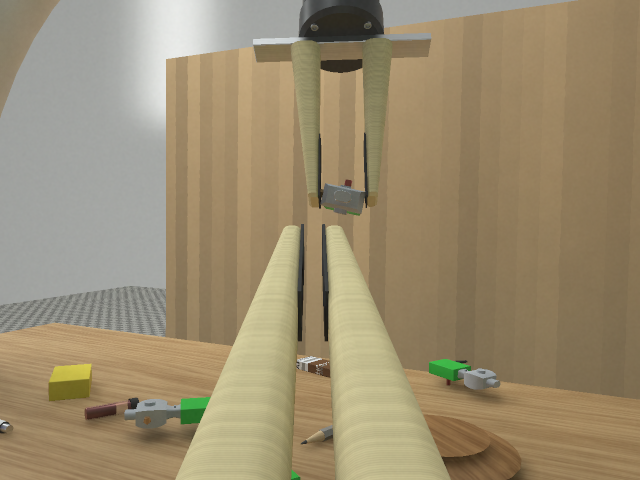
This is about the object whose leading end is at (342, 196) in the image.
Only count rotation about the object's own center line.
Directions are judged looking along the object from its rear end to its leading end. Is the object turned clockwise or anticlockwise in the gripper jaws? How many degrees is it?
anticlockwise, 13°
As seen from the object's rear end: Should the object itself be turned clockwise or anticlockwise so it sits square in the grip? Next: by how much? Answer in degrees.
clockwise, 13°
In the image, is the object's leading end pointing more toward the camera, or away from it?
toward
